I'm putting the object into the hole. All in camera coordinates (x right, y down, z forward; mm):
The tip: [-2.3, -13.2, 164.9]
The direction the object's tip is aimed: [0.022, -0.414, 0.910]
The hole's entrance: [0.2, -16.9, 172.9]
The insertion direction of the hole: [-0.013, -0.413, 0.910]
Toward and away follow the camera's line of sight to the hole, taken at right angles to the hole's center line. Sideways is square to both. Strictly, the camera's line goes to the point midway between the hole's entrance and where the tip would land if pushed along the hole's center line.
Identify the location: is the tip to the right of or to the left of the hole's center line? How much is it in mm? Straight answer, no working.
2.7 mm left
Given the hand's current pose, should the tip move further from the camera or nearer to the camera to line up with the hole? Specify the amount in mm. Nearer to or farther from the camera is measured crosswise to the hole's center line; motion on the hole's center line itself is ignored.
0.1 mm nearer
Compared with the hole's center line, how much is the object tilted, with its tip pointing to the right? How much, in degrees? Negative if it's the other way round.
2.0
